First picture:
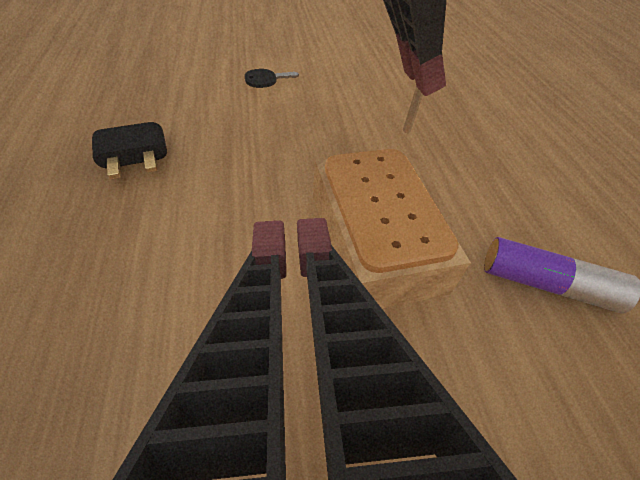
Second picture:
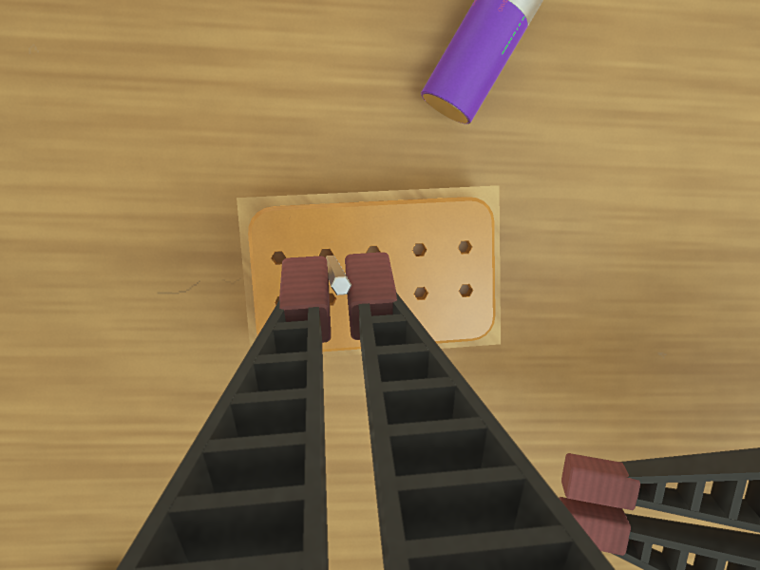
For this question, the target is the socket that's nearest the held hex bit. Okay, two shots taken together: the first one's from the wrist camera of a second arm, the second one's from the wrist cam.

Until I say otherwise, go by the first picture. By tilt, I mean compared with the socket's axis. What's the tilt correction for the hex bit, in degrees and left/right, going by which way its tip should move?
2° right
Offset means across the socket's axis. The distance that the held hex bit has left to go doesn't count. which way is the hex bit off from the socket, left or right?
right
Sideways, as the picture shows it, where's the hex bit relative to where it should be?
Too far right
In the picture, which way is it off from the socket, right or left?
right
